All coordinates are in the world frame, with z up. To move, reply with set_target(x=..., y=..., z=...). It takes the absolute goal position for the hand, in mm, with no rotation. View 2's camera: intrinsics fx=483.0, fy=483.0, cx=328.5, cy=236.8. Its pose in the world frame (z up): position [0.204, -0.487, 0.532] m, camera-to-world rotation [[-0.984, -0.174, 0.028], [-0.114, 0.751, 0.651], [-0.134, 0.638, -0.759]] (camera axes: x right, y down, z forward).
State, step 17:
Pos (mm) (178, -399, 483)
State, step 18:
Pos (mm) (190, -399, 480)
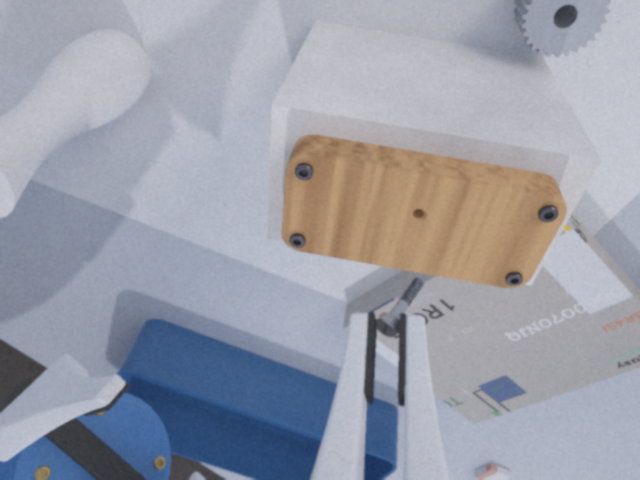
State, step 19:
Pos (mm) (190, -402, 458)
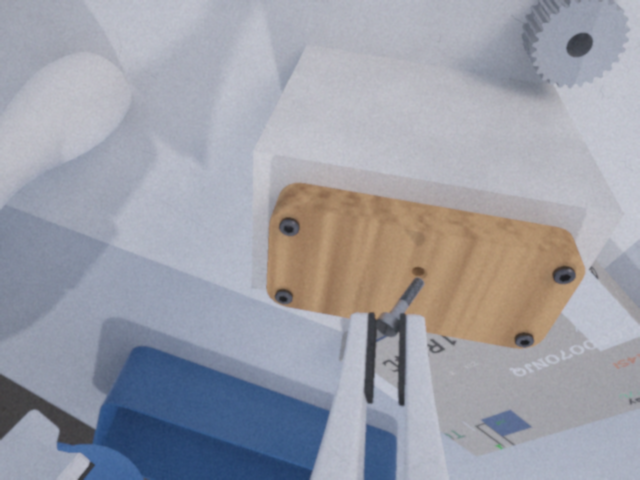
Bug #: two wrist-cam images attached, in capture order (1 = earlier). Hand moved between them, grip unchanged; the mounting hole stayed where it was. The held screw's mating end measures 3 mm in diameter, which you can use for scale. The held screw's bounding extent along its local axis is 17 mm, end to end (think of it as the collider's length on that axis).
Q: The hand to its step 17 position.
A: set_target(x=178, y=-399, z=483)
